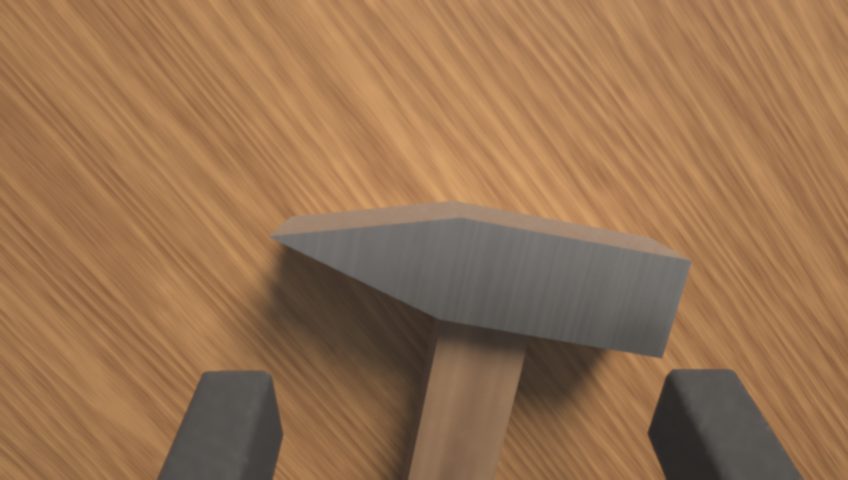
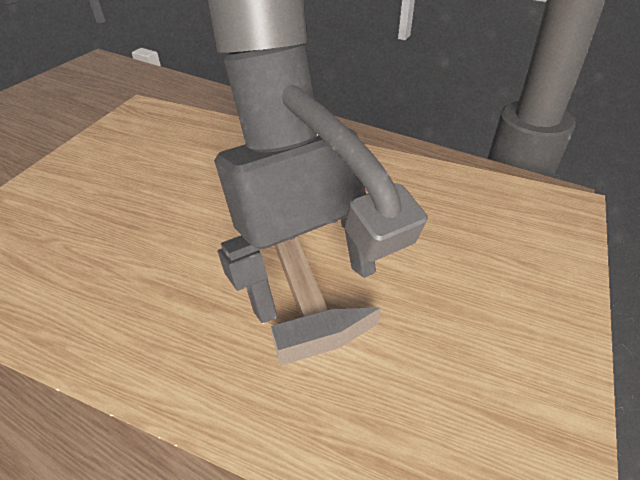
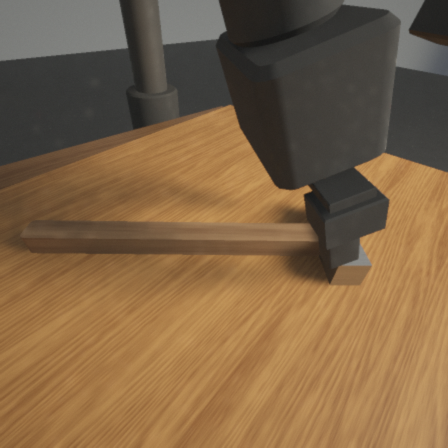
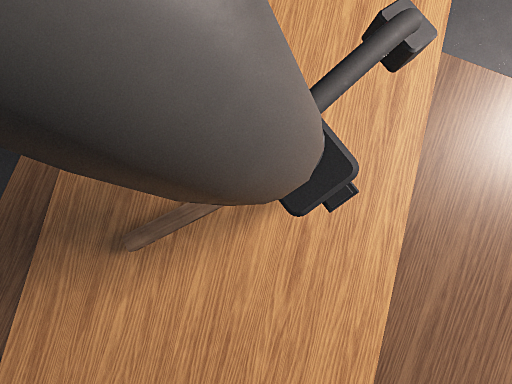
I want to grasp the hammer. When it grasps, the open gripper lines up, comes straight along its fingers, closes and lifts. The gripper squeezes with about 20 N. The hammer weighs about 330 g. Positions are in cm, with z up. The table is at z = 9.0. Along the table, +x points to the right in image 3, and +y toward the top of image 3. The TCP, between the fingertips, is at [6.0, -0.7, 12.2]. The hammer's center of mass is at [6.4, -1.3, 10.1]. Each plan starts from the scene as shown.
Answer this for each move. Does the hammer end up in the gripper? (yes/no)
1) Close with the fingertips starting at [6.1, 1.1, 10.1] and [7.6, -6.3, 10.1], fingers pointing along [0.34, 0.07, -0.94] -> yes
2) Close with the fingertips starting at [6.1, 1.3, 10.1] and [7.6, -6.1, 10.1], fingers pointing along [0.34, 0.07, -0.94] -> yes
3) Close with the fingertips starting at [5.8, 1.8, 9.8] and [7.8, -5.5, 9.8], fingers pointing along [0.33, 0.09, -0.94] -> yes
